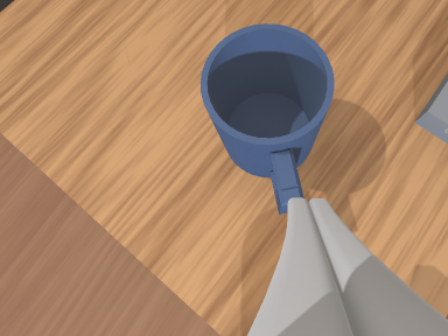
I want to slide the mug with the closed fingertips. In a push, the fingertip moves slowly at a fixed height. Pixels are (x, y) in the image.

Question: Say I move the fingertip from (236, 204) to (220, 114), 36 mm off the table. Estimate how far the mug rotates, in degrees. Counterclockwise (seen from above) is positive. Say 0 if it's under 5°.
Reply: -28
